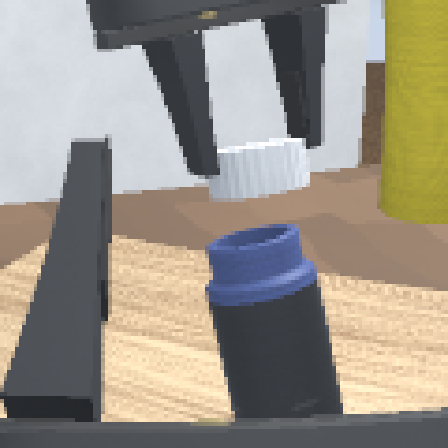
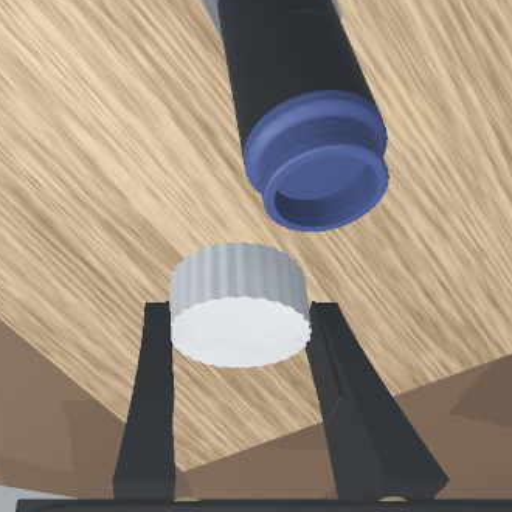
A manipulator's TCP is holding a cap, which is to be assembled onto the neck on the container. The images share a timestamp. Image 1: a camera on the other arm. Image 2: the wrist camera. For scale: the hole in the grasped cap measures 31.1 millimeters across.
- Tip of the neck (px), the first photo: (251, 236)
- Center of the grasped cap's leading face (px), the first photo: (260, 190)
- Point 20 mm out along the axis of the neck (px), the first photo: (237, 175)
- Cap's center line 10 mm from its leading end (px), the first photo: (256, 162)
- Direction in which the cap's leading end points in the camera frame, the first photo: [0.16, 0.99, -0.05]
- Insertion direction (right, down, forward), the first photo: [0.23, 0.97, -0.01]
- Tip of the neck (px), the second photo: (325, 193)
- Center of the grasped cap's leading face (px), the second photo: (236, 283)
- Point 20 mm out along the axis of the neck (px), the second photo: (343, 258)
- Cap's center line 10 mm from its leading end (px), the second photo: (237, 315)
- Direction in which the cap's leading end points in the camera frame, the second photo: [0.08, -0.80, 0.60]
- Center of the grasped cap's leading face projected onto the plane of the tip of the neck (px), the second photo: (232, 257)
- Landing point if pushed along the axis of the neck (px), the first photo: (266, 215)
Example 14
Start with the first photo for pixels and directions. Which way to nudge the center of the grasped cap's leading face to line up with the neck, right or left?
Left
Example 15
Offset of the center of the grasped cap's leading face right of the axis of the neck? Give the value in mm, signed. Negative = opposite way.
6.2
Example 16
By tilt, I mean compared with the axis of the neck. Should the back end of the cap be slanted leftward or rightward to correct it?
It should be slanted leftward.
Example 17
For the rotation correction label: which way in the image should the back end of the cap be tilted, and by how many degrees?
Left, 4°
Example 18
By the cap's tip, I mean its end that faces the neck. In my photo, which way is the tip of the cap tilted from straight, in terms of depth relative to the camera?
Toward the camera
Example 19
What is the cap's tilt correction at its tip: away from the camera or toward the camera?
The tip needs 2° away from the camera.
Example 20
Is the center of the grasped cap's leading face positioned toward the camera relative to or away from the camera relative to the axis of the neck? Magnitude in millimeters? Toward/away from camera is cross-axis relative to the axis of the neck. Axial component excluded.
Away, 30.4 mm
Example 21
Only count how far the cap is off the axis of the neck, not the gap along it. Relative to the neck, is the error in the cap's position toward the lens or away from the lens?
Away from the lens
